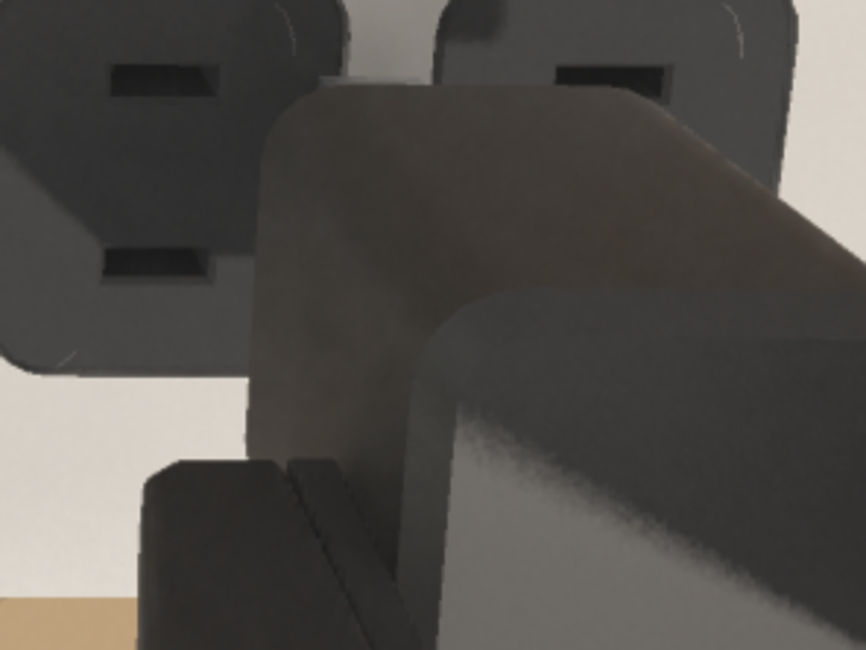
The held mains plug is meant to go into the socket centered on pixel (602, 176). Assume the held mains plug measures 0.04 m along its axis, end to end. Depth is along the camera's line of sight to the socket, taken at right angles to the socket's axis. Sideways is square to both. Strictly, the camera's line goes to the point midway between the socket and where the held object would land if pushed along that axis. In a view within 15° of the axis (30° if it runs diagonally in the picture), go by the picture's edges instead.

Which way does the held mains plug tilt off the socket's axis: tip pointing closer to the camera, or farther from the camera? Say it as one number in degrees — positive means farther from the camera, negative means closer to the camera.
1

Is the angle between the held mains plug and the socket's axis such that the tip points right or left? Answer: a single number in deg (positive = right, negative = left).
0

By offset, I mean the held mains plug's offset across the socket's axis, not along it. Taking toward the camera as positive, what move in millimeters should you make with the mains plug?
-11.6 mm

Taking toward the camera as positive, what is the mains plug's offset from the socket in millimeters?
11.6 mm
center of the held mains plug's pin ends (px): [359, 179]
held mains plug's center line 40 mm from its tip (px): [679, 588]
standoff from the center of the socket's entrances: 1.2 mm
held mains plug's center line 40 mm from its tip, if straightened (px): [697, 598]
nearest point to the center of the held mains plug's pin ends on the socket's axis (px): [610, 183]
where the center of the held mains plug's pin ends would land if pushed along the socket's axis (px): [353, 171]
